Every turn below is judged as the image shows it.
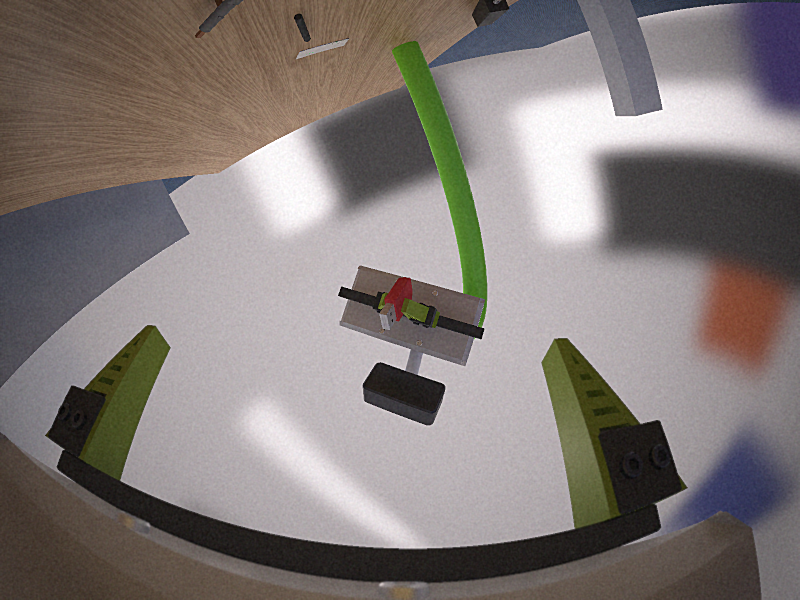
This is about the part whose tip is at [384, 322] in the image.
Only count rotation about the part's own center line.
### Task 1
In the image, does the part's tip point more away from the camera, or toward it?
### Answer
toward
